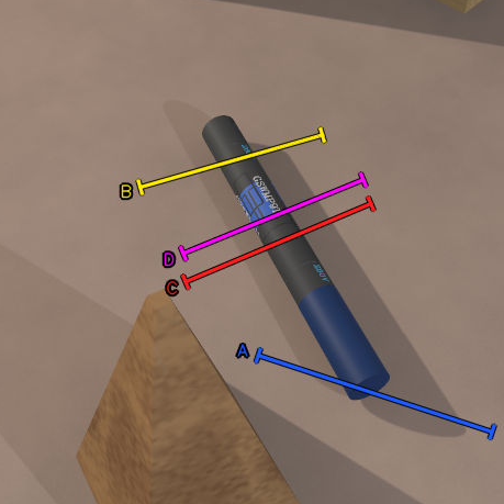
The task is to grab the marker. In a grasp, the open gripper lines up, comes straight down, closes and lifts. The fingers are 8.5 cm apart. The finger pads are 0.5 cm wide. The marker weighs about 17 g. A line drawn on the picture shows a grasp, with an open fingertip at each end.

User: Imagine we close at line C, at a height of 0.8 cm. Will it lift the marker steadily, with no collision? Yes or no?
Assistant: Yes
